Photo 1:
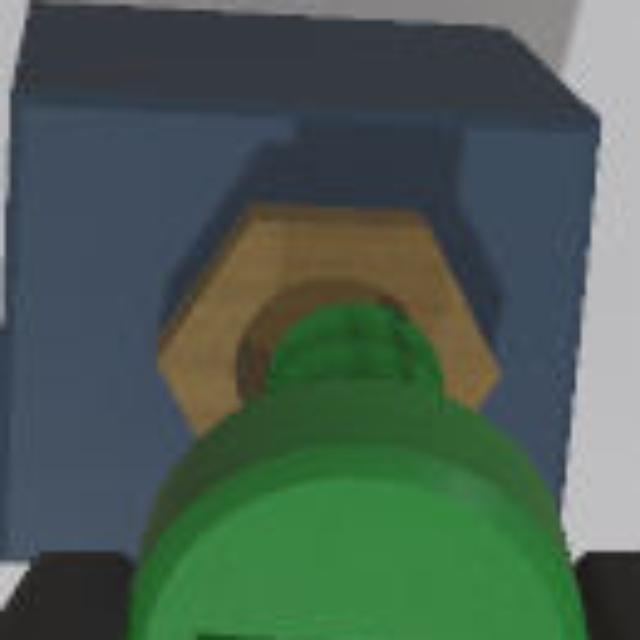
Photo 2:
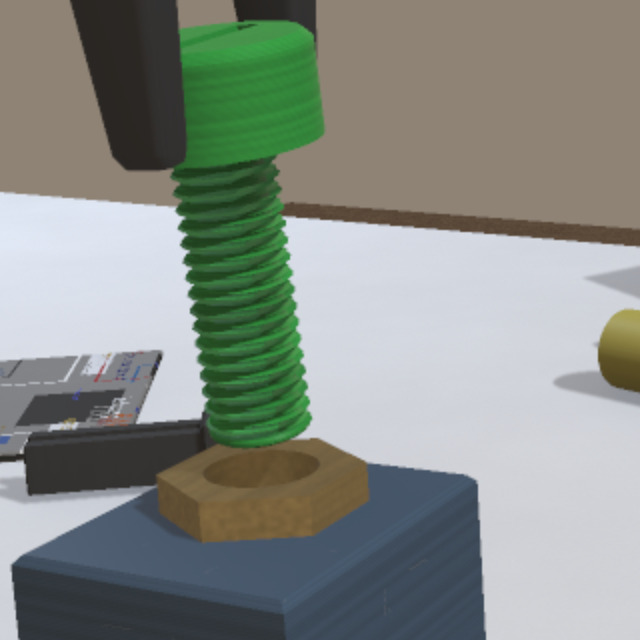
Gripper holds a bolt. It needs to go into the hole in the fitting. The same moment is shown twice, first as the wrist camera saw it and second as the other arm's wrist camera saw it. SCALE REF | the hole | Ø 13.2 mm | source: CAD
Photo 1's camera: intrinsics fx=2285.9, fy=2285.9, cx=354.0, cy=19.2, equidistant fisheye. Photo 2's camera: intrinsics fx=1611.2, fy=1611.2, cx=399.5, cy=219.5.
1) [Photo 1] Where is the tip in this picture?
(354, 382)

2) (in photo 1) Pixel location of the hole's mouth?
(330, 369)

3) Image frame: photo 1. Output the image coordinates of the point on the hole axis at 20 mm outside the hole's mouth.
(363, 472)

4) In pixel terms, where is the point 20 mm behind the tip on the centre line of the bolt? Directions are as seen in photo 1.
(354, 490)

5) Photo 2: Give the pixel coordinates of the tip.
(260, 428)

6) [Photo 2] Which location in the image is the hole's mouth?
(261, 468)

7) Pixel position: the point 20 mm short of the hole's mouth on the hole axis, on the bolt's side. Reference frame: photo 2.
(248, 295)

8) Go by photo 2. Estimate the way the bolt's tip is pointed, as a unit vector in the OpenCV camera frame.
[0.11, 0.96, 0.26]

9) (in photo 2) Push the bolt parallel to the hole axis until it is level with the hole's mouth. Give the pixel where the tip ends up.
(263, 464)

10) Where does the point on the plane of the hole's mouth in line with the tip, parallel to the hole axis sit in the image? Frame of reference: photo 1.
(347, 363)

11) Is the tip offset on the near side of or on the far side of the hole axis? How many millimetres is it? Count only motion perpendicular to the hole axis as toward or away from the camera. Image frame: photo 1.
0.1 mm to the near side

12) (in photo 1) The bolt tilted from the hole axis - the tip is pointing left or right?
Right

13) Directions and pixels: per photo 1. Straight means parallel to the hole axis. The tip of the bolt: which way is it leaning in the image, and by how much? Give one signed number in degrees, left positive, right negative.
-6°

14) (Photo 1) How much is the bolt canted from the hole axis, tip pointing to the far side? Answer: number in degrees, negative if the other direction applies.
2

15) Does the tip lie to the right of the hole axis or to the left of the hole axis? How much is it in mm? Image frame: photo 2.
0.3 mm right

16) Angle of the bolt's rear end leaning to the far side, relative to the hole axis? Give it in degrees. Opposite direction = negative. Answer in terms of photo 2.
-5

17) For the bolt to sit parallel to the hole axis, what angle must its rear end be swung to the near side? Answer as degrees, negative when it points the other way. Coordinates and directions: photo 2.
-5

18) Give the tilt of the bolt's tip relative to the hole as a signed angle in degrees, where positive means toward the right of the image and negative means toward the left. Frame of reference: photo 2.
+3°

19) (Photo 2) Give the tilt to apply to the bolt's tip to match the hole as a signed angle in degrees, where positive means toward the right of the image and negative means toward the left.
-3°
